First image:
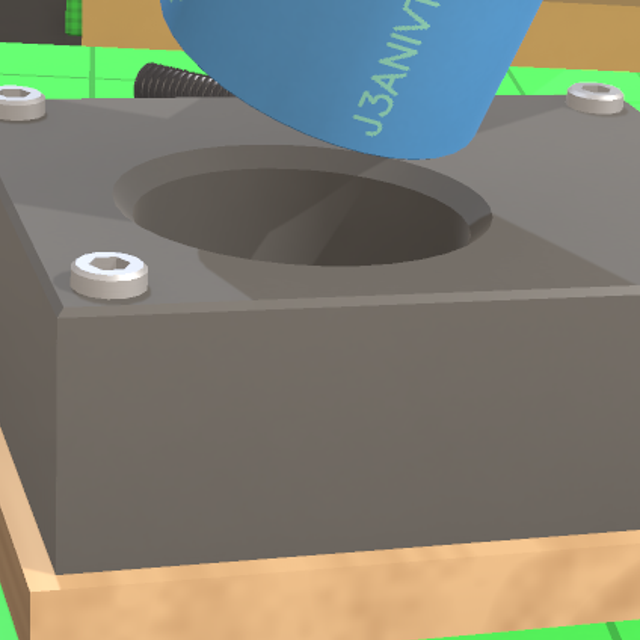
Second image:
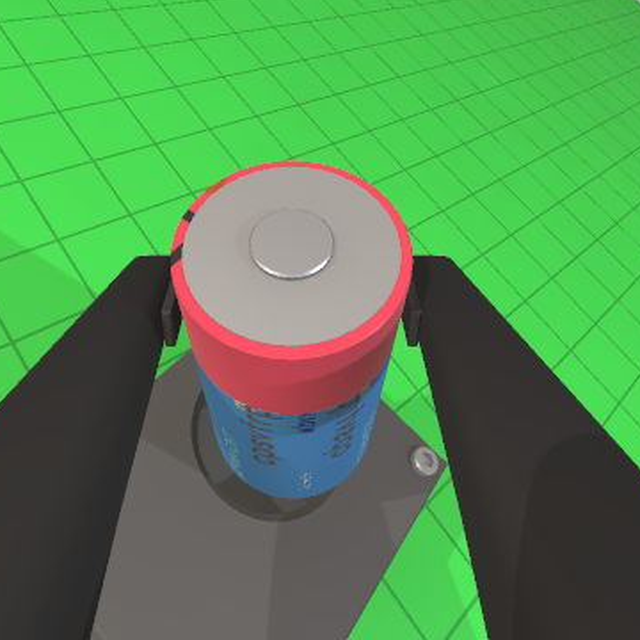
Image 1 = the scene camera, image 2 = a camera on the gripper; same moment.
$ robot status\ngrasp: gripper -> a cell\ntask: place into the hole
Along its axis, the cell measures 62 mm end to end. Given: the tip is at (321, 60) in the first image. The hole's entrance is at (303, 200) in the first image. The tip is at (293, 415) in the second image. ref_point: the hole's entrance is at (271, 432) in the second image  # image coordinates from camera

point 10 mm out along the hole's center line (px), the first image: (309, 101)
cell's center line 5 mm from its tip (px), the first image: (340, 16)
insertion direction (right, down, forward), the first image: [-0.08, 0.89, 0.45]
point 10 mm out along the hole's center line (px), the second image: (287, 415)
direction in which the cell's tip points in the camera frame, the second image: [0.00, 0.64, 0.76]
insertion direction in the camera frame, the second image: [-0.38, 0.61, 0.69]
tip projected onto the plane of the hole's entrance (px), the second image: (270, 438)
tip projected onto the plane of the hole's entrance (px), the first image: (312, 198)
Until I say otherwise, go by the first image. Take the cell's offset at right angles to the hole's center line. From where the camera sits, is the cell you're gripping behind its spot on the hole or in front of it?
Behind
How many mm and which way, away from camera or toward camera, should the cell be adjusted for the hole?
1 mm toward the camera.
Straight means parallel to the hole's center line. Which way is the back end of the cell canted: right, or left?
It's canted right.
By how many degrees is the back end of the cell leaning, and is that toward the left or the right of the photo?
19°, toward the right.
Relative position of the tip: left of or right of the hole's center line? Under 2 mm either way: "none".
none
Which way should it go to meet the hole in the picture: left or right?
Left
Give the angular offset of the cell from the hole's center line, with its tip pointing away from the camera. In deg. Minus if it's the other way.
12
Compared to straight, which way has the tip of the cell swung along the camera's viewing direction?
Away from the camera
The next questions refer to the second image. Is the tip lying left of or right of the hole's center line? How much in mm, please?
0 mm
